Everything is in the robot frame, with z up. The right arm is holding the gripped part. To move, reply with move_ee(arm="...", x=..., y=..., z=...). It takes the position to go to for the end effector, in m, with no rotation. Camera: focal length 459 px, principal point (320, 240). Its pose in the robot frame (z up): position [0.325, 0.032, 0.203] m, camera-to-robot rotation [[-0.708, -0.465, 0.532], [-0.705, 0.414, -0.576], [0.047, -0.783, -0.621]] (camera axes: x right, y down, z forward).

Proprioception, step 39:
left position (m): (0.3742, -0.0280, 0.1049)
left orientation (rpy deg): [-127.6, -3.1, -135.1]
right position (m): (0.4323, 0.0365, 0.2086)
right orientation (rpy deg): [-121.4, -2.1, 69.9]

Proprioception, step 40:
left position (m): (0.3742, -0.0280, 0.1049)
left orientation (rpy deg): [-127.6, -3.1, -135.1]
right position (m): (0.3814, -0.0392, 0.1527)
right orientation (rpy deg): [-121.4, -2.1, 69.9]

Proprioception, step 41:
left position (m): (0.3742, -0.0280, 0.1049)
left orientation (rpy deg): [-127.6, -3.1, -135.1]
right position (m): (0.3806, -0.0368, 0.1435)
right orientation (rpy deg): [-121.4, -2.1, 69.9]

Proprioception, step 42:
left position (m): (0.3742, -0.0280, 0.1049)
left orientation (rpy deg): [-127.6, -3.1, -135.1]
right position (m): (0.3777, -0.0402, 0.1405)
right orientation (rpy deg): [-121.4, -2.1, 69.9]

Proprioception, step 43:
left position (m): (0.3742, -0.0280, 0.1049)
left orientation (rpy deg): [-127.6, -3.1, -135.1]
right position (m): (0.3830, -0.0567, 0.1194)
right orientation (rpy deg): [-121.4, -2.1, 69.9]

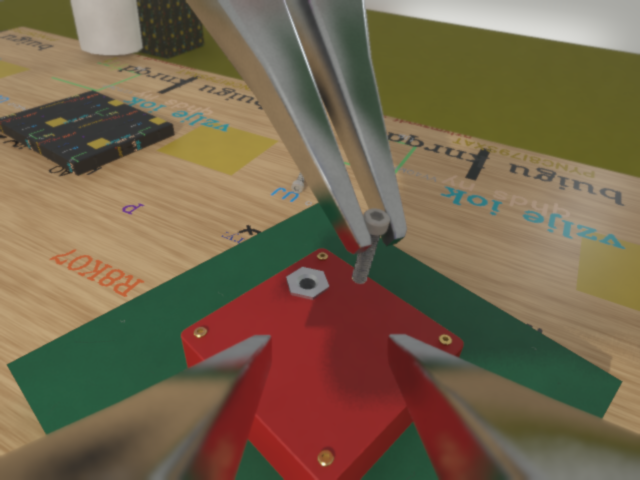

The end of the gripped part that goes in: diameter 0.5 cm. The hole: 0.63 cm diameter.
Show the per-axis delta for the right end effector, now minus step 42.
(0.0053, -0.0165, -0.0211)
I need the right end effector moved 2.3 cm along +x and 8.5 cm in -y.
move_ee(arm="right", x=0.4060, y=-0.1417, z=0.1194)
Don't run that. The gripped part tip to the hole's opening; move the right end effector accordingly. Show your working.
Now at (0.3830, -0.0567, 0.1194)
Move by (0.0237, -0.0001, -0.0181)
x: 0.3830 + 0.0237 = 0.4067
y: -0.0567 - 0.0001 = -0.0568
z: 0.1194 - 0.0181 = 0.1013
Final answer: move_ee(arm="right", x=0.4067, y=-0.0568, z=0.1013)
